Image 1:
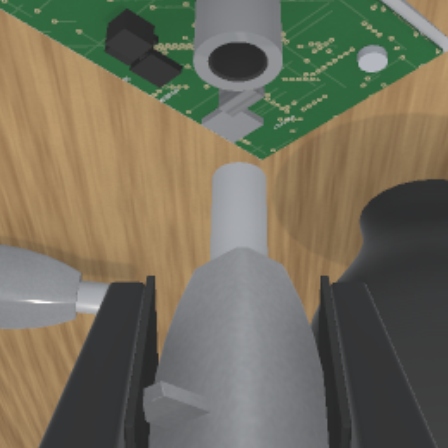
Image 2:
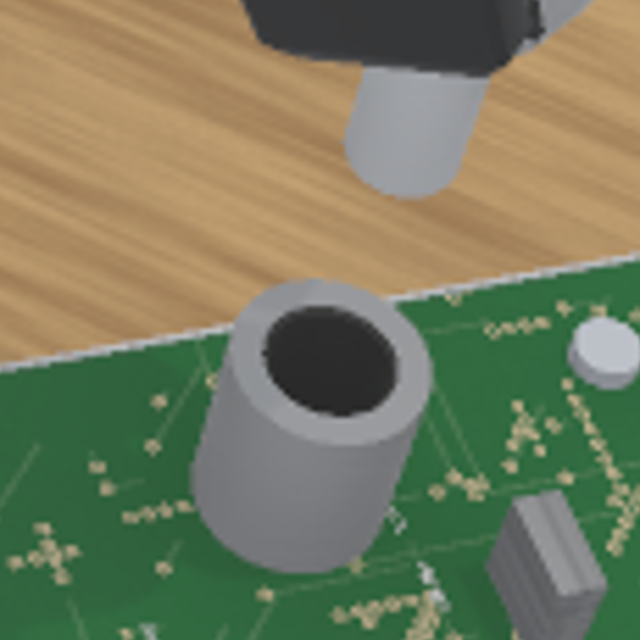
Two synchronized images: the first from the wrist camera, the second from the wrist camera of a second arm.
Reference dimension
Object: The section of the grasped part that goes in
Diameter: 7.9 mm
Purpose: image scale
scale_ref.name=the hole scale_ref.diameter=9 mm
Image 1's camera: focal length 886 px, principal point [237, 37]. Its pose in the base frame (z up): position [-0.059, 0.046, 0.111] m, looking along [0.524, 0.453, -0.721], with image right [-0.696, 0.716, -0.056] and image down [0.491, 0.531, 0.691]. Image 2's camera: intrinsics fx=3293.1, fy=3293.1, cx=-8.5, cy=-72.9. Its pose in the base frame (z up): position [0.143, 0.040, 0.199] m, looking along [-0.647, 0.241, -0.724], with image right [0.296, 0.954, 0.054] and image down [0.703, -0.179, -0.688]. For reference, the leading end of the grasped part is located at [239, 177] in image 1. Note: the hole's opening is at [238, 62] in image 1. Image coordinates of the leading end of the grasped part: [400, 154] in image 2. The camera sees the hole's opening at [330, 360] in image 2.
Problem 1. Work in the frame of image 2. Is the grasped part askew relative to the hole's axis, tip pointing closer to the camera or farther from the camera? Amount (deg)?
0°
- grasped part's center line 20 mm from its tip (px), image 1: [238, 304]
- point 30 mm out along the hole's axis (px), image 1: [237, 221]
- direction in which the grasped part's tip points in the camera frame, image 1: [0.00, -0.73, 0.69]
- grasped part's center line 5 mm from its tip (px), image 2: [416, 105]
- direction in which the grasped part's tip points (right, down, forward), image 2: [-0.12, 0.70, 0.70]
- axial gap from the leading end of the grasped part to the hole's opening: 22.4 mm
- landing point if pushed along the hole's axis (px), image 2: [333, 359]
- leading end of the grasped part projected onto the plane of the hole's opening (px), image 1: [239, 62]
